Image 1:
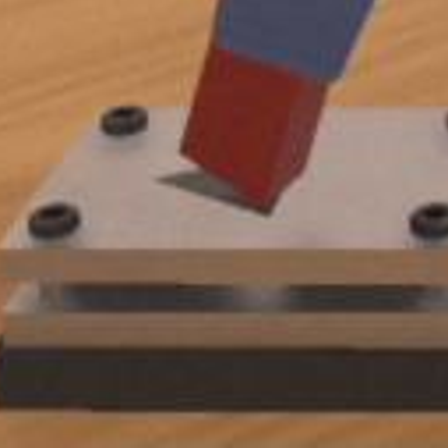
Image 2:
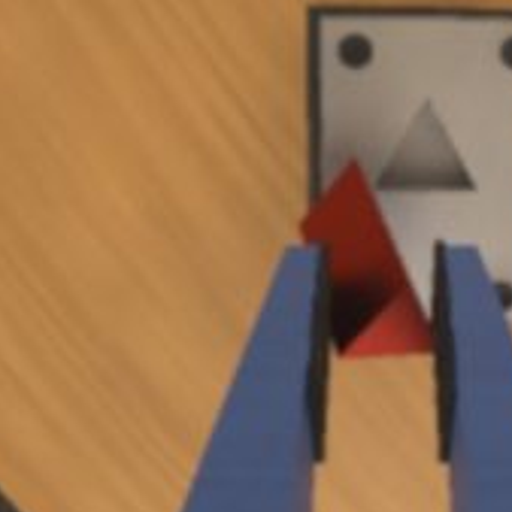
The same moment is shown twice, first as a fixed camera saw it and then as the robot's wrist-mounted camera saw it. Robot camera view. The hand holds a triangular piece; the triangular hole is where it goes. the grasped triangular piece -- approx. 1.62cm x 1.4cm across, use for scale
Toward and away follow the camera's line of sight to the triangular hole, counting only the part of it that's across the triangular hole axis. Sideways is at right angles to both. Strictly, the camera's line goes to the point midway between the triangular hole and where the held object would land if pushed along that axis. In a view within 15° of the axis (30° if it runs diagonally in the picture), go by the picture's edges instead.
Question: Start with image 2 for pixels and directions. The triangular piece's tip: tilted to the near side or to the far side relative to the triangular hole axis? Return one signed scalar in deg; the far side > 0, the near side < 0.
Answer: -20

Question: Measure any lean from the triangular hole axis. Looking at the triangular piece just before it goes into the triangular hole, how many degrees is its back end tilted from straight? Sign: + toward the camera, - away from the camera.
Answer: -20°

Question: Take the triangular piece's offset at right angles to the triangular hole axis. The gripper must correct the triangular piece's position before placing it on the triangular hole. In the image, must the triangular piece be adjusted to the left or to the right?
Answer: To the right

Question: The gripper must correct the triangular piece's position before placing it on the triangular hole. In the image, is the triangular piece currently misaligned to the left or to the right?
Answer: To the left

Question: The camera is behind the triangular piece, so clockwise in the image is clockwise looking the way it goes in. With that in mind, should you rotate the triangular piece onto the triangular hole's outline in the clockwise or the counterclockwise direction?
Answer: Rotate it in the counterclockwise direction.

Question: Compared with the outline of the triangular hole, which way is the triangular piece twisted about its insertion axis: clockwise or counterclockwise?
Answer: It's twisted clockwise.

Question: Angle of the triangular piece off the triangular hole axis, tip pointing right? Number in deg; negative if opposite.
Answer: -1

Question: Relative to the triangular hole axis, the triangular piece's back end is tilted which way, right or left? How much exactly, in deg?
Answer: 1° right
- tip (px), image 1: [248, 177]
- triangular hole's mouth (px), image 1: [242, 179]
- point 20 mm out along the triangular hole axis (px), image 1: [232, 31]
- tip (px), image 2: [347, 201]
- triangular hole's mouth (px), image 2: [426, 161]
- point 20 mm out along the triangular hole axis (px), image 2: [447, 193]
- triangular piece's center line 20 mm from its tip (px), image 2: [375, 275]
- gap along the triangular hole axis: 7.4 mm
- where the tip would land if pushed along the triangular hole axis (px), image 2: [344, 189]
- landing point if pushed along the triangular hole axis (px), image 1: [252, 234]

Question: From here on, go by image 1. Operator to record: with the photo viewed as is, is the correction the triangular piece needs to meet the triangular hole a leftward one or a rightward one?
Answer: Leftward

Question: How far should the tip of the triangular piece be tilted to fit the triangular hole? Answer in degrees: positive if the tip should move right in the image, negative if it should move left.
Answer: +19°

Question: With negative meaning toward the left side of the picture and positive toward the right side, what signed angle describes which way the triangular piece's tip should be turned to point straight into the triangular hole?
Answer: +19°
